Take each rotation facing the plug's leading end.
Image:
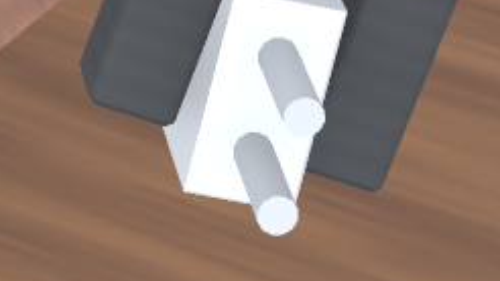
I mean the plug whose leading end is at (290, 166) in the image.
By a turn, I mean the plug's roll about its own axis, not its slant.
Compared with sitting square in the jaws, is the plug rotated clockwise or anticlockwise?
Anticlockwise
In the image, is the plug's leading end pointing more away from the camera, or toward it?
Toward
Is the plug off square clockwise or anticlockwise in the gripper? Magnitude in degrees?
Anticlockwise, 7 degrees
